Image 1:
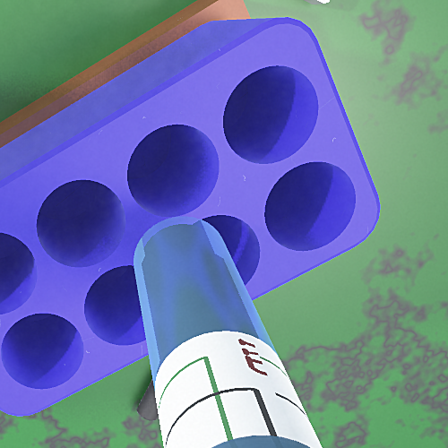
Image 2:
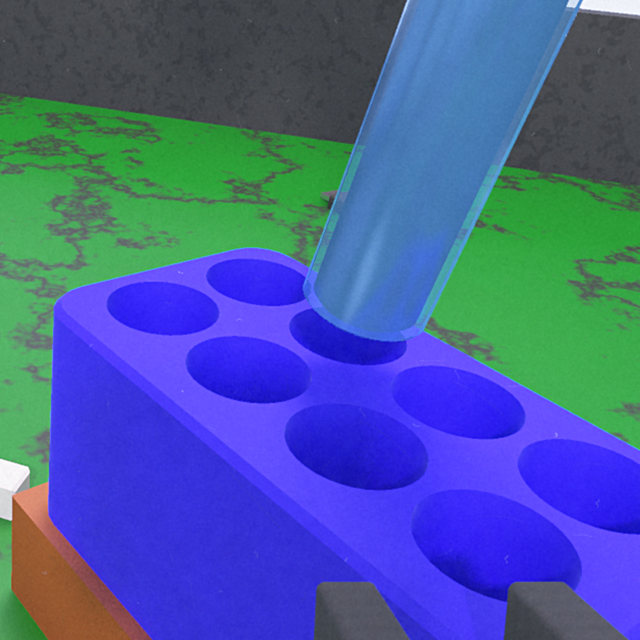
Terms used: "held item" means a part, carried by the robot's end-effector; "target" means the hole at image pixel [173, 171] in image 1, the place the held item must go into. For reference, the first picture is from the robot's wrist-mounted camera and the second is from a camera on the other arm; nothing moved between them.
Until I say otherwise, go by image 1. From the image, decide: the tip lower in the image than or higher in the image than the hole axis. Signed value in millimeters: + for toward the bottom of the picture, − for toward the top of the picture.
21
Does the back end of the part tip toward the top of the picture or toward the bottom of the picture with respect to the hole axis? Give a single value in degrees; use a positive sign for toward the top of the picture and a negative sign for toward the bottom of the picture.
-6
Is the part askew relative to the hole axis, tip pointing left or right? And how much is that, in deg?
Right, 6°
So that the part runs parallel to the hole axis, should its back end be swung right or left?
Right
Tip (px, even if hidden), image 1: [178, 258]
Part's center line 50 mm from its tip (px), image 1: [206, 346]
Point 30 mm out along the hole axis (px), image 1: [201, 193]
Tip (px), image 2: [362, 307]
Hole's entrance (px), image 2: [248, 367]
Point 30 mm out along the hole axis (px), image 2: [271, 231]
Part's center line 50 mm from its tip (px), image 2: [468, 56]
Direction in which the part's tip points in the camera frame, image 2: [-0.18, 0.78, 0.61]
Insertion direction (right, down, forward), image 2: [-0.07, 0.84, 0.53]
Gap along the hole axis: 15 mm
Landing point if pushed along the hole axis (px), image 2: [347, 369]
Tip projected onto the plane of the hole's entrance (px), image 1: [167, 243]
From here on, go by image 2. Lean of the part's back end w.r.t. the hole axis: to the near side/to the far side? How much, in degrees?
Near side, 4°
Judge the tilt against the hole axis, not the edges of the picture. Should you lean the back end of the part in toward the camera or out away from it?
away
